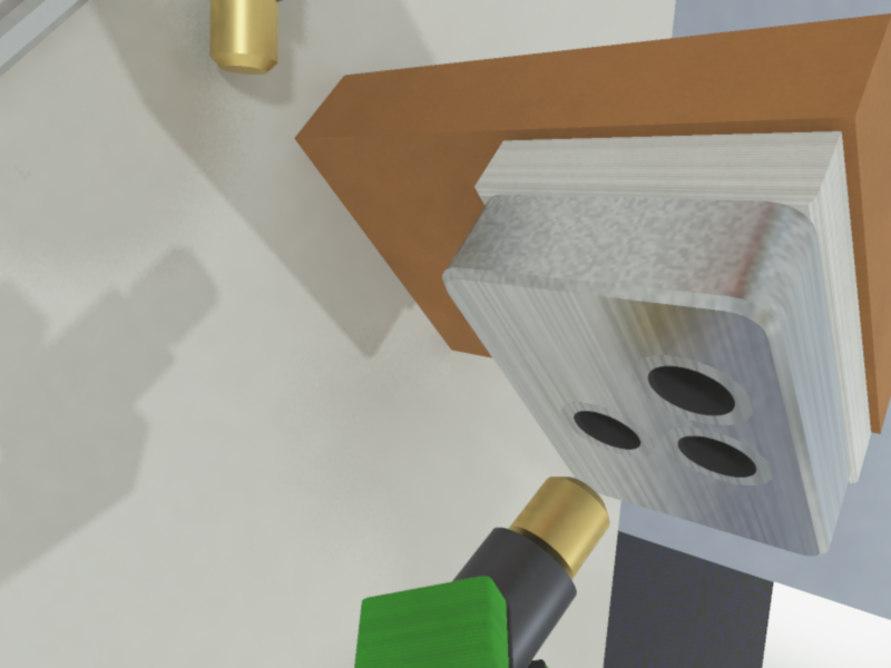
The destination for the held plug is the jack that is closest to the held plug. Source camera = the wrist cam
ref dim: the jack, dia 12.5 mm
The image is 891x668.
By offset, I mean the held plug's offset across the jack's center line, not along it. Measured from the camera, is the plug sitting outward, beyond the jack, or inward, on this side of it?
Inward
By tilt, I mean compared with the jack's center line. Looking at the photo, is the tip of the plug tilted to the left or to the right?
To the right.
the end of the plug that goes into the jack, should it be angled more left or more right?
left
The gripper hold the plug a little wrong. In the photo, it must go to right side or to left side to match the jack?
Left side
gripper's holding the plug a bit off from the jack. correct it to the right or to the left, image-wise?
to the left
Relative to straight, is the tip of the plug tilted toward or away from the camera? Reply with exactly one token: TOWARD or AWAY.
AWAY
